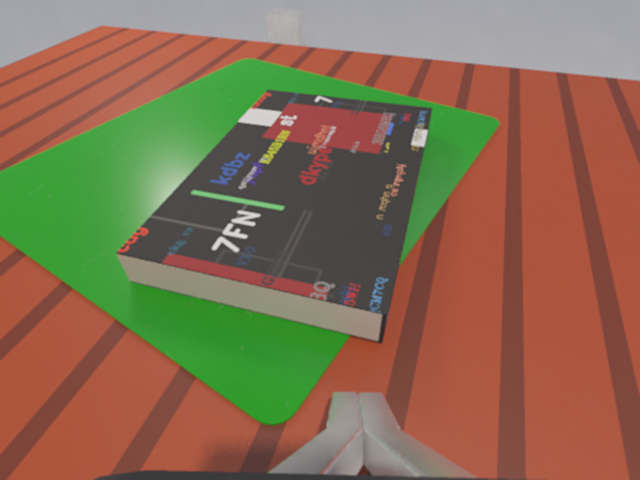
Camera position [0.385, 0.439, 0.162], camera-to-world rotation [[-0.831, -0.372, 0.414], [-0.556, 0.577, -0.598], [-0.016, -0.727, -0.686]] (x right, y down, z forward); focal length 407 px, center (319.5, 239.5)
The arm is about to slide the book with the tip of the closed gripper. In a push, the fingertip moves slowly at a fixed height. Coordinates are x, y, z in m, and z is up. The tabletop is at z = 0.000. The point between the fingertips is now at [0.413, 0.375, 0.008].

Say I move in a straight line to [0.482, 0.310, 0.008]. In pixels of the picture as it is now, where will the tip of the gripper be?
[307, 242]

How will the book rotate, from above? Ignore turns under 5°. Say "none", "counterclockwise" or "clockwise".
none

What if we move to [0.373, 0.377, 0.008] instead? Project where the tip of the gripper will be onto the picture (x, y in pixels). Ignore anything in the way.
[458, 477]

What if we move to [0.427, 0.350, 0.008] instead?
[360, 342]

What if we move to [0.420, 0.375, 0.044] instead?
[344, 349]

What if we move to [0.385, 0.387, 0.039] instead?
[429, 450]
